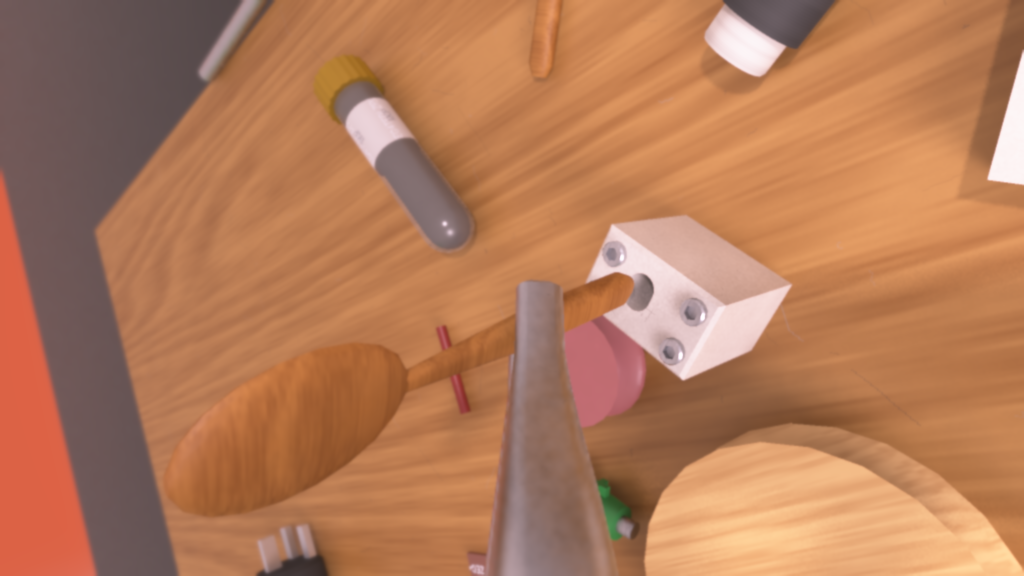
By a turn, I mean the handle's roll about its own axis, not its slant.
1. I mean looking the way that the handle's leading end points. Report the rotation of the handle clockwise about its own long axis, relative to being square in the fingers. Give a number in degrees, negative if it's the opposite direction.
-10.3
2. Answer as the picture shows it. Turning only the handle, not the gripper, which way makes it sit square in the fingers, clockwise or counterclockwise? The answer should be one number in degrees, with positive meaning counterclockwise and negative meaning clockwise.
-10.3
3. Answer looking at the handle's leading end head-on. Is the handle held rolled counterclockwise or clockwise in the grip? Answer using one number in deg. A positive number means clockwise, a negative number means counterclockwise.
10.3
